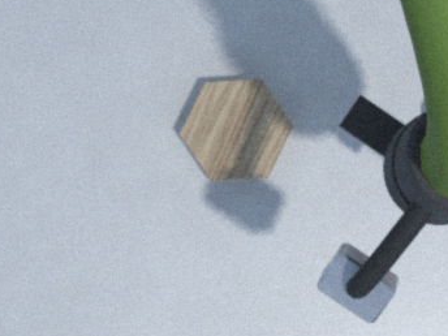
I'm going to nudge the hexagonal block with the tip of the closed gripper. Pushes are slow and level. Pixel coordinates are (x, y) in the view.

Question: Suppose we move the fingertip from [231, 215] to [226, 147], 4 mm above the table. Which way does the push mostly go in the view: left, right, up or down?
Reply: up

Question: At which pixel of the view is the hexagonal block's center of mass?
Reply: [236, 130]

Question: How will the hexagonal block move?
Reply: It slides, and turns clockwise by about 15° (seen from above).
